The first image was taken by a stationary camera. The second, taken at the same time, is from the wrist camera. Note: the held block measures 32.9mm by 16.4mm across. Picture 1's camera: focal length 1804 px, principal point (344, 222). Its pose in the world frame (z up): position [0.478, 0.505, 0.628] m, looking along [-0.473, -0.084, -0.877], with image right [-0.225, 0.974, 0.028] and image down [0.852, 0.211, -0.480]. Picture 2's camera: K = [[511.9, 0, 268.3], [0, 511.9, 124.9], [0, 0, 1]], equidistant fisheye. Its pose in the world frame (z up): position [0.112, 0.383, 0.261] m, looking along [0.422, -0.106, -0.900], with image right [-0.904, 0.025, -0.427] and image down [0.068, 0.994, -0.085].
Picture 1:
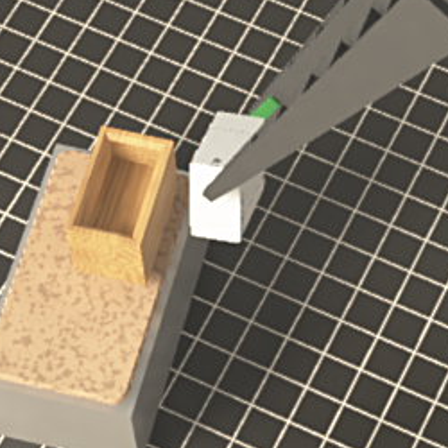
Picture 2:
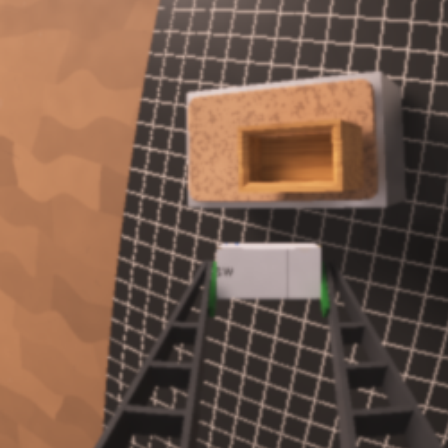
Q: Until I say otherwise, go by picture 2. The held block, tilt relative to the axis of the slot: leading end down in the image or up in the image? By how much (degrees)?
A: 1 deg down
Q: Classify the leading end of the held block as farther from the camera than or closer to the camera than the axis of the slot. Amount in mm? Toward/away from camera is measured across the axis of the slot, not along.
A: 11 mm farther
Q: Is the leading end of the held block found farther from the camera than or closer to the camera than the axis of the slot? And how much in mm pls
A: 11 mm farther
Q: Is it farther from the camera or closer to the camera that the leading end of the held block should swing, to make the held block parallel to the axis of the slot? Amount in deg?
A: 26 deg closer
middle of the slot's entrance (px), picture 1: (120, 184)
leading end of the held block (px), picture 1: (228, 211)
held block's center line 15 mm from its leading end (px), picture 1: (228, 174)
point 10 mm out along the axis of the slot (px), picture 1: (117, 170)
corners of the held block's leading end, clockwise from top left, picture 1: (218, 181), (263, 188), (238, 242), (191, 234)
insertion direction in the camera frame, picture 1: [-0.03, 0.48, 0.88]
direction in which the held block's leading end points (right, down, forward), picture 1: [-0.04, 0.81, 0.58]
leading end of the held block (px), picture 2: (268, 265)
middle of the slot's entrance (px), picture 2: (287, 157)
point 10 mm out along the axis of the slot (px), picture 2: (276, 156)
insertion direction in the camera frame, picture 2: [0.43, 0.09, 0.90]
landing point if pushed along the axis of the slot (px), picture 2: (277, 262)
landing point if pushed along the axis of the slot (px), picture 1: (228, 222)
